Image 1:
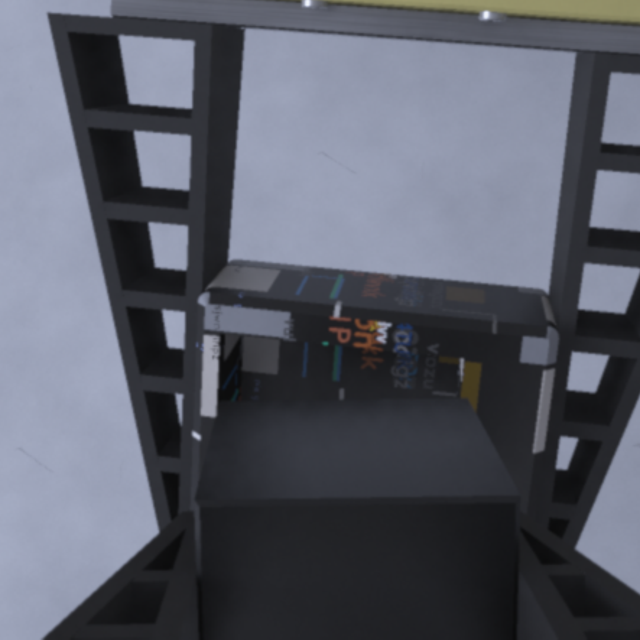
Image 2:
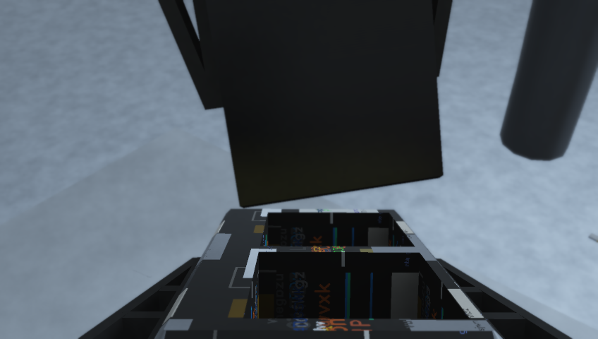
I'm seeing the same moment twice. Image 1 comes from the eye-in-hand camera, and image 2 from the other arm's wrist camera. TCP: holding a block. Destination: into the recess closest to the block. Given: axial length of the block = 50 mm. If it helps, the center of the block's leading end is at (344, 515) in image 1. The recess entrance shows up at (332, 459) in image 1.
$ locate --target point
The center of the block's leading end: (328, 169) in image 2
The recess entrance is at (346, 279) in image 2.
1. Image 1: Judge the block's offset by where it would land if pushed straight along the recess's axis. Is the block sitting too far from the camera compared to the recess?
No
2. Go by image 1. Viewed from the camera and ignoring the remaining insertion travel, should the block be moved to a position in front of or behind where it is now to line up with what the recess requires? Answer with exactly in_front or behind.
behind
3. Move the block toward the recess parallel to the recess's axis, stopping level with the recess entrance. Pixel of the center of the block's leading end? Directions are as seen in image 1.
(359, 449)
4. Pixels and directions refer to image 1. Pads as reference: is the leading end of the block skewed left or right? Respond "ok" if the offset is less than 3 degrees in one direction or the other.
ok
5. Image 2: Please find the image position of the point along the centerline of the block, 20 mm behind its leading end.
(318, 90)
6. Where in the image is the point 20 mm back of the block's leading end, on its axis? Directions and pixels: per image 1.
(348, 561)
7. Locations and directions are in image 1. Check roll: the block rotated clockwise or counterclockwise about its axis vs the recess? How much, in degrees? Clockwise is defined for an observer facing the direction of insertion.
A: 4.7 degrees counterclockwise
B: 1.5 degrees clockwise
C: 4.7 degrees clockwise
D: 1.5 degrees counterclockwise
A
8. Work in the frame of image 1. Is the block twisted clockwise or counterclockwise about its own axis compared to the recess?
Counterclockwise
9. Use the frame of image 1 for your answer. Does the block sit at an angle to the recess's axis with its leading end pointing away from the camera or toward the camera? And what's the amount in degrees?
7.2 degrees away
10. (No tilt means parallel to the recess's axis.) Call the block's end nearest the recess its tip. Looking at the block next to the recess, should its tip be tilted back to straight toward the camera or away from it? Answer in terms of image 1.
Its tip should be tilted back toward the camera.
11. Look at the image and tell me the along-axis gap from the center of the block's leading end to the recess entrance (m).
0.030
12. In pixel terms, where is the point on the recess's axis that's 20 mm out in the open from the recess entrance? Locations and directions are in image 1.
(320, 502)
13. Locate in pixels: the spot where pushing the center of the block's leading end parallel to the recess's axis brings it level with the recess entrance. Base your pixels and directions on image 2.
(326, 283)
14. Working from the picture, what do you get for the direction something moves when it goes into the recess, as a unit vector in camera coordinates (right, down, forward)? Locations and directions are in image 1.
[0.13, -0.27, 0.95]
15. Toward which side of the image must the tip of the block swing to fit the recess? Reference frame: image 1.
Right
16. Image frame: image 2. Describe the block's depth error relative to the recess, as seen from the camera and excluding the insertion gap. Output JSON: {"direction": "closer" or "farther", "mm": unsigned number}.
{"direction": "closer", "mm": 3}
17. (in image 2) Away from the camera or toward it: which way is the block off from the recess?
toward
